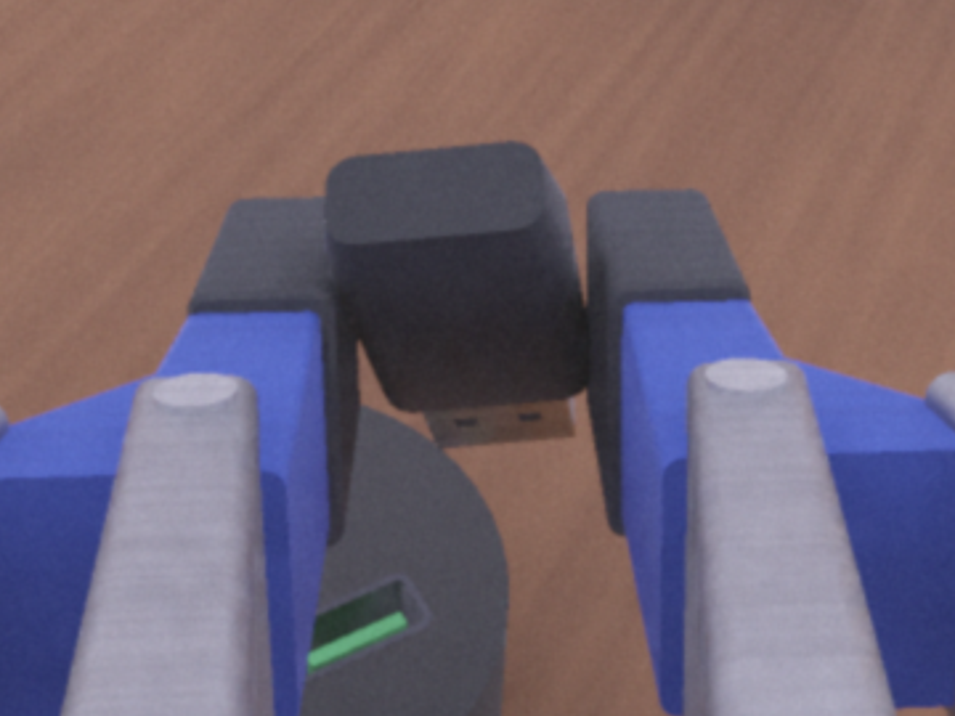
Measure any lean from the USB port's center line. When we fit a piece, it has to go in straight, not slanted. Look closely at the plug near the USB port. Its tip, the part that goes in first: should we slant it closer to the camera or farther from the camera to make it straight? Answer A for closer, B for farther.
A
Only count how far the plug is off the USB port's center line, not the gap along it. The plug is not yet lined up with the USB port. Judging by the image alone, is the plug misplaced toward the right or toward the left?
Toward the right
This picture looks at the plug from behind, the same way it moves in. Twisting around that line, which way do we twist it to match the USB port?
Counterclockwise.
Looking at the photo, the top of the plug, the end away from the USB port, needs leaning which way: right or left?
right
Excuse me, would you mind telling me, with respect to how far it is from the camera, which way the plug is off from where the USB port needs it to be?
Too far from the camera
